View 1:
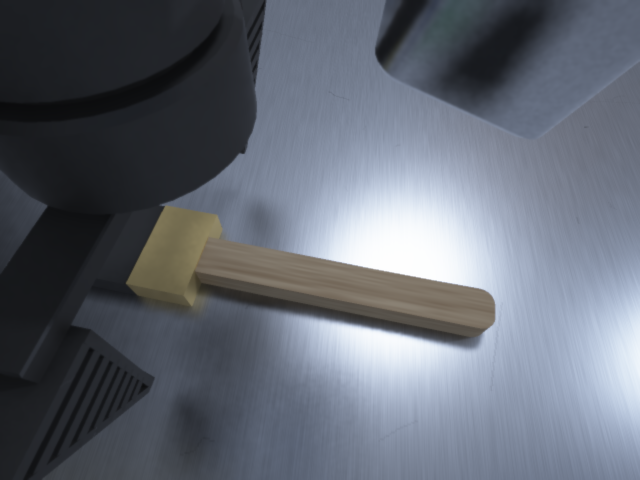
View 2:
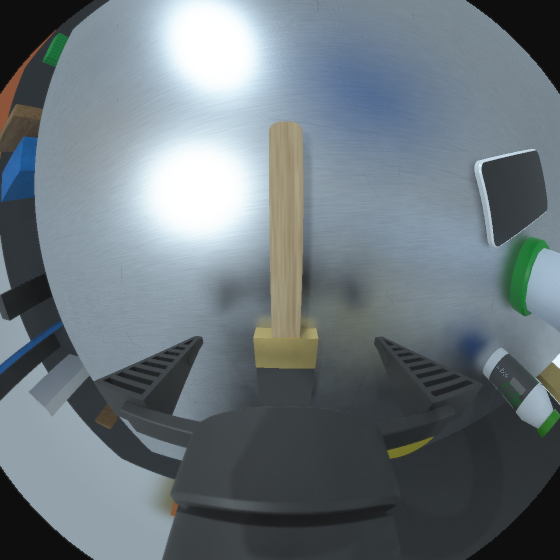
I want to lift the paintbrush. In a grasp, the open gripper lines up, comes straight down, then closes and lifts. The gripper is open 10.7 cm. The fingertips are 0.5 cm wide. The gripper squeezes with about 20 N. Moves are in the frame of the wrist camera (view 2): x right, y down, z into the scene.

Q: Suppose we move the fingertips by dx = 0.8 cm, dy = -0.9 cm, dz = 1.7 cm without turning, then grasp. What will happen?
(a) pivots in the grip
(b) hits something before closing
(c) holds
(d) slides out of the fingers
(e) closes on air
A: c

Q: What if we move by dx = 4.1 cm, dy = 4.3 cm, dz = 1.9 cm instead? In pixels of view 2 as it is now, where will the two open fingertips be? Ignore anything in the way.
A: (269, 389) and (402, 379)

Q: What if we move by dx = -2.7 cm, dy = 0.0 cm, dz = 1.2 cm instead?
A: (174, 332) and (328, 338)

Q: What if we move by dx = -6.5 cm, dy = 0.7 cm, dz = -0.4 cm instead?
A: (123, 341) and (268, 358)

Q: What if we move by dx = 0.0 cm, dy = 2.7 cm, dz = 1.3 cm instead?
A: (212, 370) and (362, 371)

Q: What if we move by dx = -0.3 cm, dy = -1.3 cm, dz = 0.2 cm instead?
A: (198, 319) and (370, 320)
